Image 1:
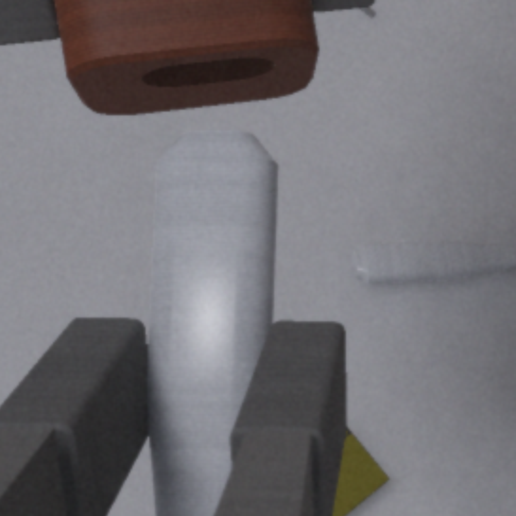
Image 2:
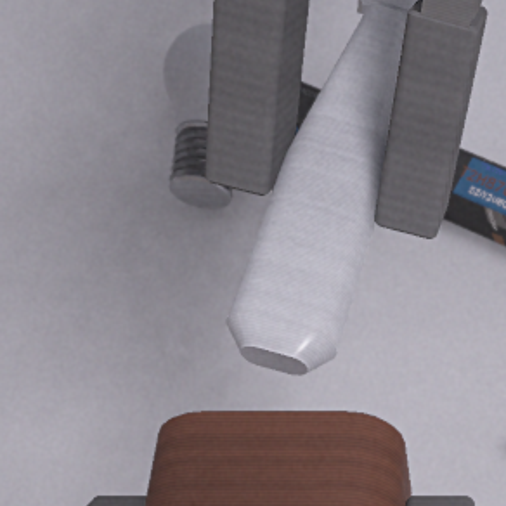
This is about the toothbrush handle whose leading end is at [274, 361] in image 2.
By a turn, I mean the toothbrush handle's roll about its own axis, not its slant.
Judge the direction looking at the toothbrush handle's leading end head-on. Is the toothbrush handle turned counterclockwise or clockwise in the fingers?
clockwise
